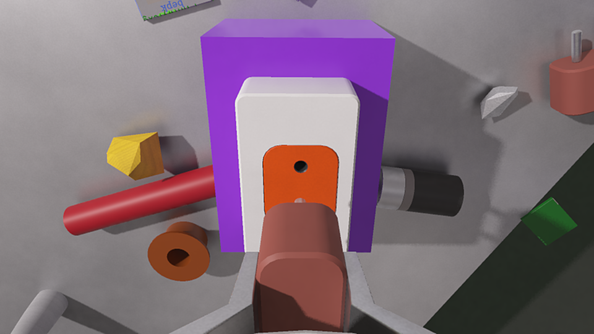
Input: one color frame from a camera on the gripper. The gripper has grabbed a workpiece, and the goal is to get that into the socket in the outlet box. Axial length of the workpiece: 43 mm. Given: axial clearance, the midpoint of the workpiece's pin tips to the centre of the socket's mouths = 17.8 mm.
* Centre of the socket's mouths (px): (300, 187)
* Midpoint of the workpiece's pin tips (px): (300, 224)
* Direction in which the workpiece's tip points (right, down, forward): [0.00, -0.45, 0.89]
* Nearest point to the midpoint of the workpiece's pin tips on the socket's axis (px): (300, 211)
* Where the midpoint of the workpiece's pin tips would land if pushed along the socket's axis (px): (299, 199)
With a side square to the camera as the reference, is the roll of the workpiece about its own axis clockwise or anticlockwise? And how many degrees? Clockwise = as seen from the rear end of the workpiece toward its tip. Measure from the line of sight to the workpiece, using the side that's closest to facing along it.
1° clockwise
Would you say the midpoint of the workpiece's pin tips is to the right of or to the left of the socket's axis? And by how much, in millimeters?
0 mm
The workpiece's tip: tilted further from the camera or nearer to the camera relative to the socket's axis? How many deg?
0°
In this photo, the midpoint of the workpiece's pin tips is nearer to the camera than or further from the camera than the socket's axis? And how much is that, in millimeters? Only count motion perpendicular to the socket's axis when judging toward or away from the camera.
5 mm further
